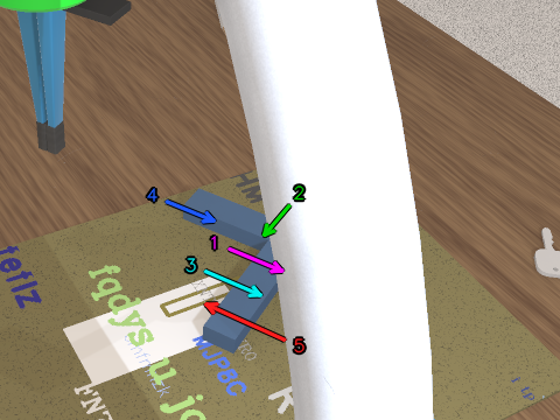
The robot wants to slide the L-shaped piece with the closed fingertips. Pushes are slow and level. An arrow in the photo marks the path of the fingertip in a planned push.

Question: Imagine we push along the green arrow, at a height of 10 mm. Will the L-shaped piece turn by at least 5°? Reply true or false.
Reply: false
